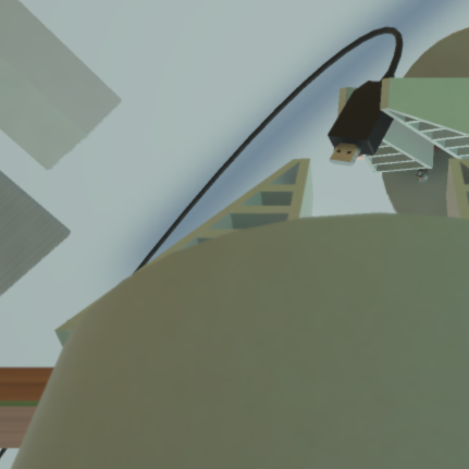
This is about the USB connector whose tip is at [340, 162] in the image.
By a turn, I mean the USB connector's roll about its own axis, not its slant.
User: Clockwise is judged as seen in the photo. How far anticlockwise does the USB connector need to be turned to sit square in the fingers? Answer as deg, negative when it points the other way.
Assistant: 18
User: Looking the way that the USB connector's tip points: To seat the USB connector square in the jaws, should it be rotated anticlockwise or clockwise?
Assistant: clockwise
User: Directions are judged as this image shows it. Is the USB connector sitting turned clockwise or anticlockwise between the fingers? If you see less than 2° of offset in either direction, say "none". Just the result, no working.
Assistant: clockwise
